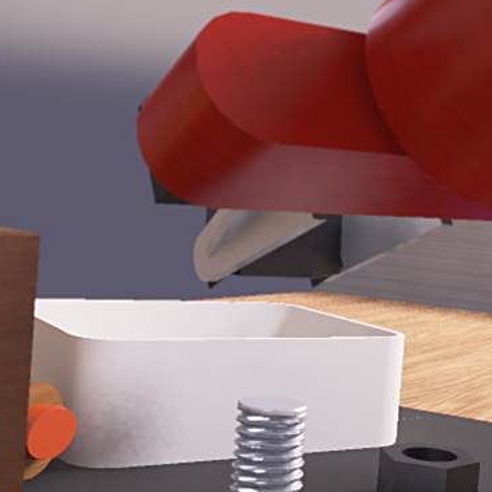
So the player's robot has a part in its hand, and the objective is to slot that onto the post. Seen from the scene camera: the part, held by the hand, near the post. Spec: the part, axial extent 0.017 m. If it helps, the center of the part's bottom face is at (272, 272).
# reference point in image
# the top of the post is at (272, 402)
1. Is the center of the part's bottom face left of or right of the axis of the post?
Left
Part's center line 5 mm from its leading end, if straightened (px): (274, 253)
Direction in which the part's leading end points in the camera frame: [-0.04, 1.00, 0.05]
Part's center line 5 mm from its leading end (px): (273, 253)
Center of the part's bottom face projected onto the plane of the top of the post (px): (262, 402)
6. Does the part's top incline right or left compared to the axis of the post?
Left
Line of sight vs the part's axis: 85°
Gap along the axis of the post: 35.9 mm
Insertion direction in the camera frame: [-0.08, 1.00, 0.03]
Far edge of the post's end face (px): (273, 396)
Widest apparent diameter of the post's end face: 66 px
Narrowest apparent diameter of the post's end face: 14 px
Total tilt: 2°
